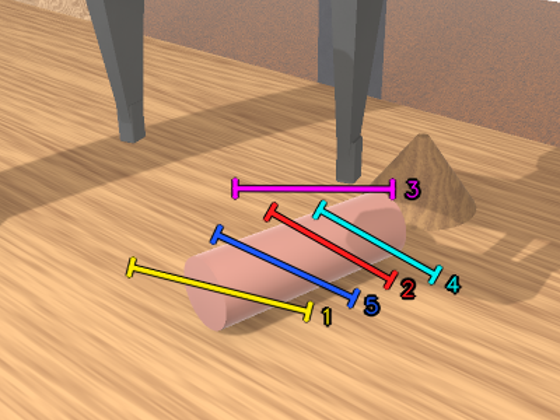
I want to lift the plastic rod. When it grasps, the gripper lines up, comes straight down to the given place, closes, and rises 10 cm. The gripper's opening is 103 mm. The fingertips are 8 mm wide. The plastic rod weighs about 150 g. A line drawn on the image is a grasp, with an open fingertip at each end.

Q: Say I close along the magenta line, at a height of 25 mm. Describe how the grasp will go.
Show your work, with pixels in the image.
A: Open fingertips: (235, 188) and (392, 189)
Way in: clear.
Between the pads: nothing. They close 20 mm to the side of it.
Answer: The fingers miss it, and close on air.
